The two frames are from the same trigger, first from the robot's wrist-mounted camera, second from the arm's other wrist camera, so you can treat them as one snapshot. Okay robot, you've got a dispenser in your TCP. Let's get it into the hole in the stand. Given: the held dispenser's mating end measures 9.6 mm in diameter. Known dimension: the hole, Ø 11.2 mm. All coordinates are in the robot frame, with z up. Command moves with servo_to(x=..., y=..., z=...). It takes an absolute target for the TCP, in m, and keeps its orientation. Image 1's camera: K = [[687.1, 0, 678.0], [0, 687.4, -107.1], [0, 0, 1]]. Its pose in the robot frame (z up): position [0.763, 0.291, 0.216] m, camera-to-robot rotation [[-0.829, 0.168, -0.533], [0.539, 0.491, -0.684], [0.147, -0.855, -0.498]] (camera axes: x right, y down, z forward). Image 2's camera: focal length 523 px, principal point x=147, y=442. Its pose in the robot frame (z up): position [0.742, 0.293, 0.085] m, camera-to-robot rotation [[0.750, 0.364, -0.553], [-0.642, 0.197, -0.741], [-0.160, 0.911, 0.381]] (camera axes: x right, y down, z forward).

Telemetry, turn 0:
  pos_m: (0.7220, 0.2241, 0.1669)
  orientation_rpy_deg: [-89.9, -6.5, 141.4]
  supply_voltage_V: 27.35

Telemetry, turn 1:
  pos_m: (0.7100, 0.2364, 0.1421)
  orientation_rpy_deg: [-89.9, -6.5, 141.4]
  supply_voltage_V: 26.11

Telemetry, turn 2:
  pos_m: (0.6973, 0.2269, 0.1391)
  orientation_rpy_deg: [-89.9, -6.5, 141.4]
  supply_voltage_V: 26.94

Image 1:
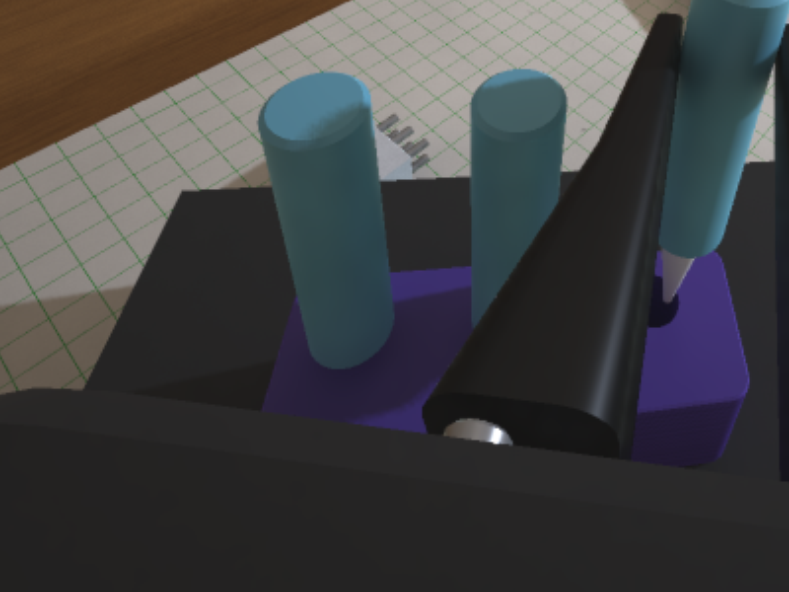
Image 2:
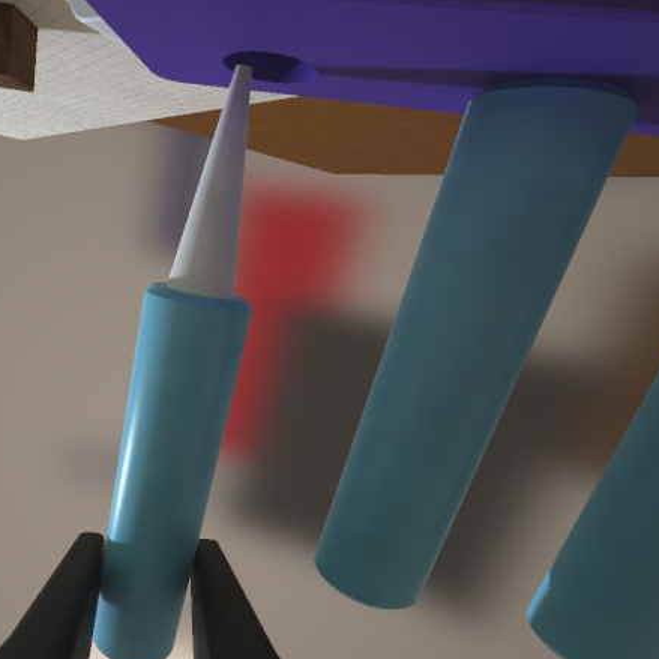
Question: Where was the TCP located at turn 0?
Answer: (0.7220, 0.2241, 0.1669)
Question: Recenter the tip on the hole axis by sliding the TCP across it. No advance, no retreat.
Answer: servo_to(x=0.7001, y=0.2258, z=0.1391)
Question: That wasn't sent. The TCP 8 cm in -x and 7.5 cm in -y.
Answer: servo_to(x=0.6173, y=0.1519, z=0.1391)
